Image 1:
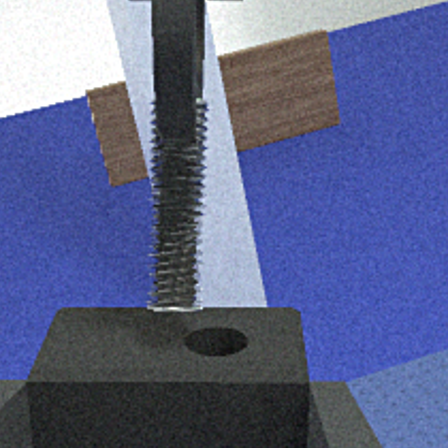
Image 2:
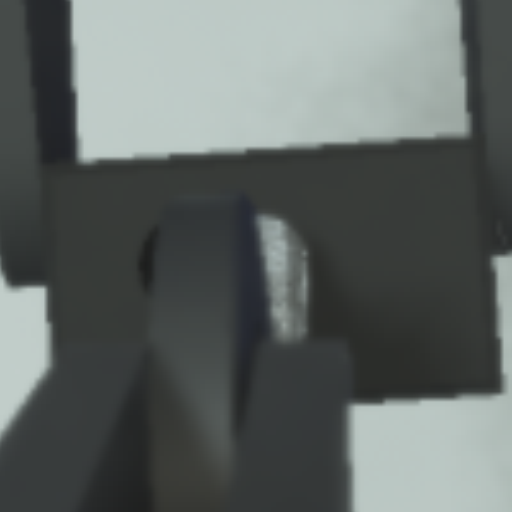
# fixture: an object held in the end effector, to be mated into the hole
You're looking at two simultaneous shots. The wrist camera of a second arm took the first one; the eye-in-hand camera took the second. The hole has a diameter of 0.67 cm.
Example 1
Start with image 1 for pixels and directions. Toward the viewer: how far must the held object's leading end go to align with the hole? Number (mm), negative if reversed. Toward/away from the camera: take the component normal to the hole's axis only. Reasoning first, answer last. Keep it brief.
Tip at (174, 310), hole at (216, 341)
Gap along the axis ≈ 3.4 mm
Pushed straight in, it lands at (175, 340)
Its miss has a component of 1.7 px away from the viewer
Scale that way ≈ 4.4 px/mm
Offset = 1.7 / 4.4 = 0.4 mm
=> 0.4
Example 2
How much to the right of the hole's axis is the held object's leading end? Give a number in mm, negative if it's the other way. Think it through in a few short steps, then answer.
Tip at (174, 310), hole at (216, 341)
Gap along the axis ≈ 3.4 mm
Pushed straight in, it lands at (175, 340)
Its miss has a component of 40.6 px to the left
Scale that way ≈ 9.64 px/mm
Offset = 40.6 / 9.64 = 4.2 mm
=> -4.2
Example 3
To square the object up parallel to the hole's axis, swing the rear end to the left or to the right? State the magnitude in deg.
left, 3°
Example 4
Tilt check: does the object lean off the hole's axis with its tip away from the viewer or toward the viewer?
toward
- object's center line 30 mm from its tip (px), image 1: (182, 12)
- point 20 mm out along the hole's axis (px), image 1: (214, 152)
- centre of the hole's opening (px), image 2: (193, 265)
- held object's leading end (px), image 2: (259, 260)
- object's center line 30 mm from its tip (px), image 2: (226, 478)
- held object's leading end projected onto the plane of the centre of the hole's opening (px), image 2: (262, 262)
